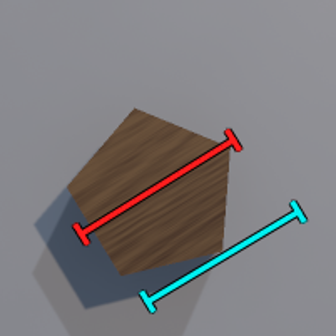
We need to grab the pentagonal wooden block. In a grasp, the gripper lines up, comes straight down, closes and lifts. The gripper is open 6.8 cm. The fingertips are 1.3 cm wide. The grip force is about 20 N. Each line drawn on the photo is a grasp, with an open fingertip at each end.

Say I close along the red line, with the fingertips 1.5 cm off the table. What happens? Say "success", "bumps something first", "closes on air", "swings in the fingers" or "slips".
success
